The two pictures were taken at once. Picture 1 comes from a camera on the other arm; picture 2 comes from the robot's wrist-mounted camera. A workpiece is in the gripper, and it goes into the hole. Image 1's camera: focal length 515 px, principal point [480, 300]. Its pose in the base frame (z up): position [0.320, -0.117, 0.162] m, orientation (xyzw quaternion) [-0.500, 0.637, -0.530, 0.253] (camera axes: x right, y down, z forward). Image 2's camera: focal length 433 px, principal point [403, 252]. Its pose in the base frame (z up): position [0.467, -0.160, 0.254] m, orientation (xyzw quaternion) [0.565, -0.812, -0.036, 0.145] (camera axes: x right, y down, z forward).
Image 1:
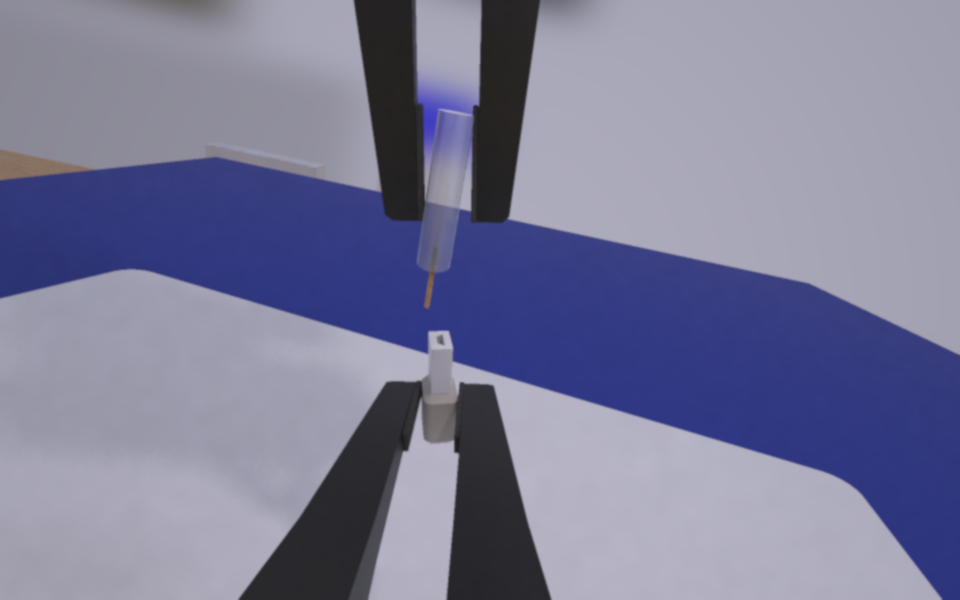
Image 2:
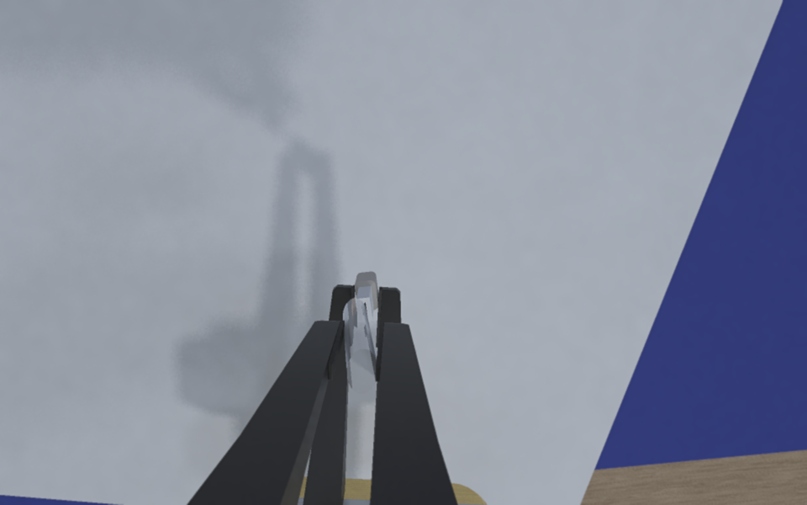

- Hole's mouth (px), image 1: [440, 339]
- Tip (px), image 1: [426, 304]
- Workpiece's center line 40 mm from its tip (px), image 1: [456, 113]
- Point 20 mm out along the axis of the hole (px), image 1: [442, 250]
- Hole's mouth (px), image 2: [364, 310]
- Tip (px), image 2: [353, 303]
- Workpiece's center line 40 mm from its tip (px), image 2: [362, 371]
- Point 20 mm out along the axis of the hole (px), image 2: [360, 338]
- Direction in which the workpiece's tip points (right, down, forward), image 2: [-0.16, -0.27, 0.95]
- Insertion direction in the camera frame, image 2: [-0.03, -0.28, 0.96]
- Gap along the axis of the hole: 6.1 mm
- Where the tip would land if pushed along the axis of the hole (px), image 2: [354, 296]
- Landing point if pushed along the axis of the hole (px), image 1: [426, 329]
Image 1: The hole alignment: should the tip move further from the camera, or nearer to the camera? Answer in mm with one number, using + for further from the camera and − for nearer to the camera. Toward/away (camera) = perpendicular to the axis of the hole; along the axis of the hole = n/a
-4.9
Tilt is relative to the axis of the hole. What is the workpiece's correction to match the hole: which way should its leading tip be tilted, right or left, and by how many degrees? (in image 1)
Right, 7.7 degrees
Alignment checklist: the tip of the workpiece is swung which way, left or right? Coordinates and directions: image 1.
left
